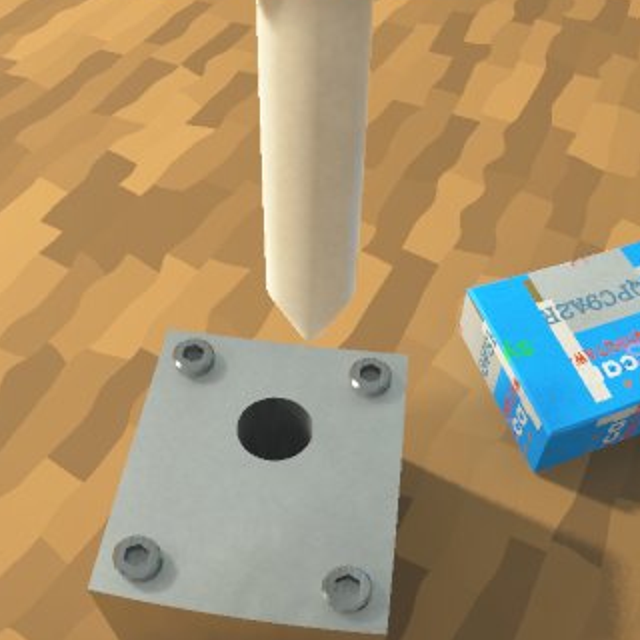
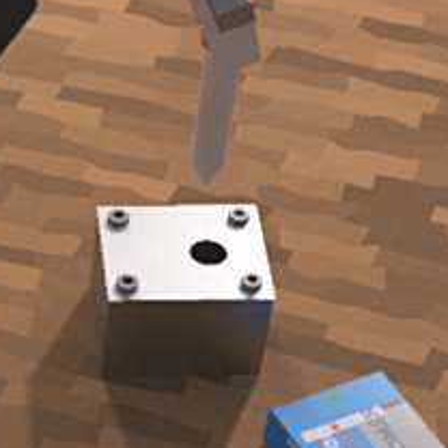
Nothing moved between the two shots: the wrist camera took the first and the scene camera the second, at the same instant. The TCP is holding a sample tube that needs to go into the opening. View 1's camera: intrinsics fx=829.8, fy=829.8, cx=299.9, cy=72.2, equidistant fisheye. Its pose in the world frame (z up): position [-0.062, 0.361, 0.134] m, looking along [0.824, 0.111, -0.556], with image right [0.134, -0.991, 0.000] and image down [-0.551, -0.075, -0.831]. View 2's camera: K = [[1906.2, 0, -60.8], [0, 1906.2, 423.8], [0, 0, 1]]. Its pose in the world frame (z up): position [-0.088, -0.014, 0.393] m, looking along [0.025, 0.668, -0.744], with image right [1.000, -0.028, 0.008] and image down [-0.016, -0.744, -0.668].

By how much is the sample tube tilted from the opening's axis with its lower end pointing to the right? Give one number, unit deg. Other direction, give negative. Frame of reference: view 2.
0
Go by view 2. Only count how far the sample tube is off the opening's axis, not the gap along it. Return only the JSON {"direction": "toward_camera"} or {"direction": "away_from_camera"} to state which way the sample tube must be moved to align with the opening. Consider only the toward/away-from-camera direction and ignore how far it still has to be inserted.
{"direction": "away_from_camera"}
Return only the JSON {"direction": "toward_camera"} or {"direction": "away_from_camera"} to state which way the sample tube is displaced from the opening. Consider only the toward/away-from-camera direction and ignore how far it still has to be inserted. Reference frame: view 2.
{"direction": "toward_camera"}
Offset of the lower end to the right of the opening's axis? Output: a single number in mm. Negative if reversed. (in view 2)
-4
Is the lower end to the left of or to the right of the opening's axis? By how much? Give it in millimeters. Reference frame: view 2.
left, 4 mm
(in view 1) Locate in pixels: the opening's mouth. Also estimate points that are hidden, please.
(274, 428)
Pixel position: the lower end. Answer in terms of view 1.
(310, 331)
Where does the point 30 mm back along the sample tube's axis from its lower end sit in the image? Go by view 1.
(313, 116)
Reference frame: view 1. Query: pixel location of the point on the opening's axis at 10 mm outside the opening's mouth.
(273, 389)
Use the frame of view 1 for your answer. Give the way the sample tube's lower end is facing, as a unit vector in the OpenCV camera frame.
[0.00, 0.83, 0.56]
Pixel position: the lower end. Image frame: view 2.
(204, 183)
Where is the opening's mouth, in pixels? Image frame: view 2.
(208, 252)
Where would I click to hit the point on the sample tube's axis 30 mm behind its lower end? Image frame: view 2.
(217, 93)
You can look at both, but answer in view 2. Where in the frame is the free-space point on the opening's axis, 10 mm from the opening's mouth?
(212, 225)
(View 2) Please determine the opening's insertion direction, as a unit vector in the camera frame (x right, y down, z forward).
[-0.01, 0.67, 0.74]
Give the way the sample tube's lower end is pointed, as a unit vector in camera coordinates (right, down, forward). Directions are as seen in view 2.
[-0.01, 0.67, 0.74]
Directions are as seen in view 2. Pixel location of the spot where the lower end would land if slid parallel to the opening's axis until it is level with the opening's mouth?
(192, 266)
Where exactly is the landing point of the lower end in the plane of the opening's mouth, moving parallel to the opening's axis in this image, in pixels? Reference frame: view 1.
(308, 463)
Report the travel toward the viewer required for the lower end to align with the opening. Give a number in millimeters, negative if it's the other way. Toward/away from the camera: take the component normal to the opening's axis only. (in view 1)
-6
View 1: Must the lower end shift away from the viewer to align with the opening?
yes
